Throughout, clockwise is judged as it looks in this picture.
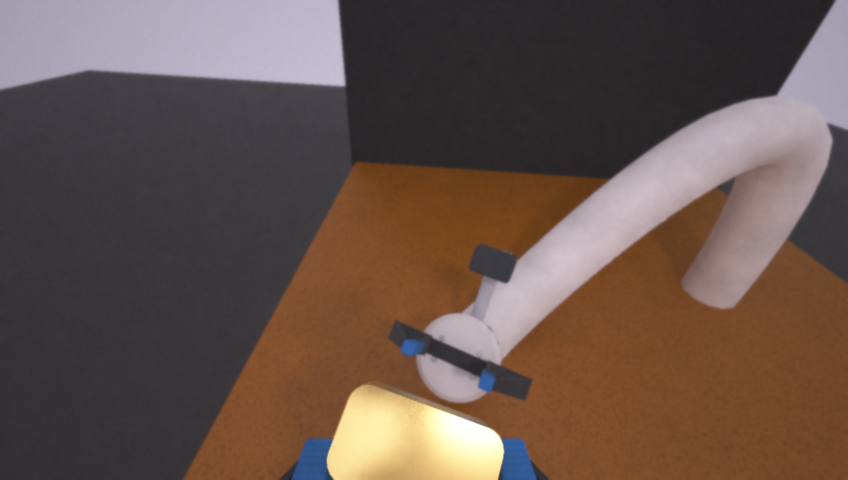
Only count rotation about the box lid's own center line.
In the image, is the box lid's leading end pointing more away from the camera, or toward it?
away
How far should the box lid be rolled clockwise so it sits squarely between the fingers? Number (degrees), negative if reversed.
-18.6
